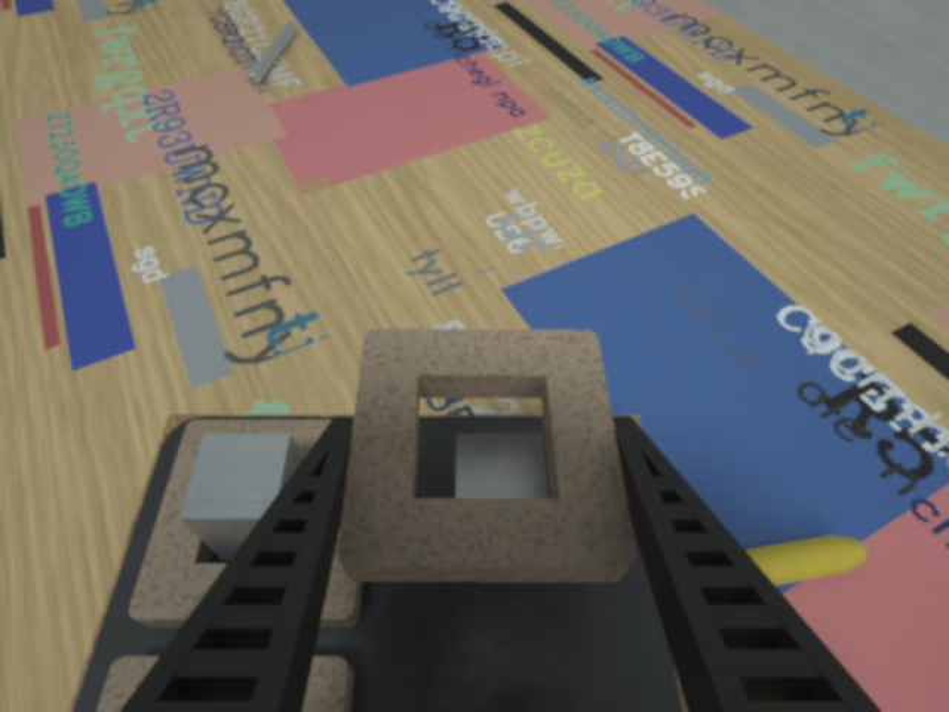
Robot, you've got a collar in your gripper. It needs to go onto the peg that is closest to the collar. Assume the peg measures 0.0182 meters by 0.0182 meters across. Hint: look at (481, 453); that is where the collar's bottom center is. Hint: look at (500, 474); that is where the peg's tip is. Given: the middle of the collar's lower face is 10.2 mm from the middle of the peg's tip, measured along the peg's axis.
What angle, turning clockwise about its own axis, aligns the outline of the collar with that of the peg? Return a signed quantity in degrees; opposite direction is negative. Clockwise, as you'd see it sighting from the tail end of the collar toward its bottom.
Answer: 0
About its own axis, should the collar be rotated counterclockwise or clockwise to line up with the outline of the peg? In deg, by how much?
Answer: 0°
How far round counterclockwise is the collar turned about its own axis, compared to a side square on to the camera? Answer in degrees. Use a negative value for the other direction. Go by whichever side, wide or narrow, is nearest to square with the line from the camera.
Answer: 6
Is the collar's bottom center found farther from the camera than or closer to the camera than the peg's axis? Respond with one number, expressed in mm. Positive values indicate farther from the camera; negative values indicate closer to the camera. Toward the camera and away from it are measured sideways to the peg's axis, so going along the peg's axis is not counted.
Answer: -1.0
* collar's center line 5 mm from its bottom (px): (483, 441)
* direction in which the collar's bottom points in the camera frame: [-0.01, 0.60, 0.80]
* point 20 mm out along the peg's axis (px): (507, 425)
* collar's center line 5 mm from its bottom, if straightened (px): (482, 440)
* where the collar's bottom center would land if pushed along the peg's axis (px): (480, 476)
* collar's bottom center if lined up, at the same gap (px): (504, 451)
